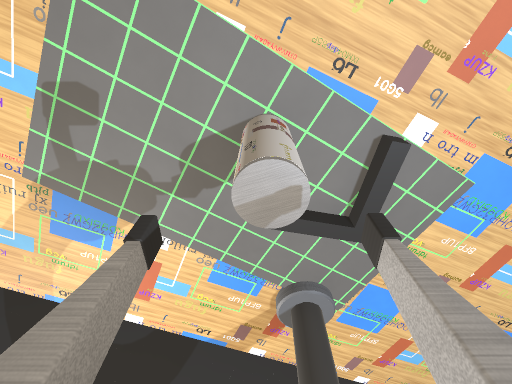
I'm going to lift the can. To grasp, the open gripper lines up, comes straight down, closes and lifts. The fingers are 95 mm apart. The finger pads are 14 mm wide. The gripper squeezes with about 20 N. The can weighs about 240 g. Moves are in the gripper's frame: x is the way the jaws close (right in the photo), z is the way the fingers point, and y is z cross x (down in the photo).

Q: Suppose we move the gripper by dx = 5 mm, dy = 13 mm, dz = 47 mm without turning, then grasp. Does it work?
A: No

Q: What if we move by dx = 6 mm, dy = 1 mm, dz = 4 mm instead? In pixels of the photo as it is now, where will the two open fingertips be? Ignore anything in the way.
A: (176, 225) and (373, 224)

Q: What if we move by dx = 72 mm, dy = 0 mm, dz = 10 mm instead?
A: (310, 216) and (503, 214)

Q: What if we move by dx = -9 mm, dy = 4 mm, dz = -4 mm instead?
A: (139, 242) and (344, 240)

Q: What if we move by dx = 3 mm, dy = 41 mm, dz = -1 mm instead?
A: (178, 291) and (355, 290)

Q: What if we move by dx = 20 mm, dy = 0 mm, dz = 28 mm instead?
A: (211, 199) and (381, 197)

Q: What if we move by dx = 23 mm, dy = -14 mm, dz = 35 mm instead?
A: (217, 172) and (388, 170)

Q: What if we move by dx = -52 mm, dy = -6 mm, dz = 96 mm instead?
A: (133, 149) and (254, 148)
